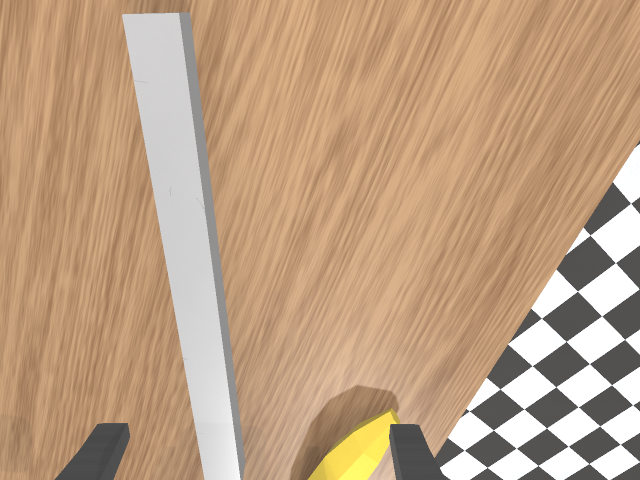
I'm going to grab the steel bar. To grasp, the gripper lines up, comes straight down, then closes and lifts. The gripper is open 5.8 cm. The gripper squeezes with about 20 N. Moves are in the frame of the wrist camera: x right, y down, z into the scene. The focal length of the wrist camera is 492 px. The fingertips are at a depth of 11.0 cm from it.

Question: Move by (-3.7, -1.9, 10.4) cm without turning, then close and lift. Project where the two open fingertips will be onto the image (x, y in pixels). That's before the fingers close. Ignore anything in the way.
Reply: (137, 292) and (271, 293)

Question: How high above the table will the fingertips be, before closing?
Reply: 0.6 cm

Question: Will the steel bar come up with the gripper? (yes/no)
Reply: yes
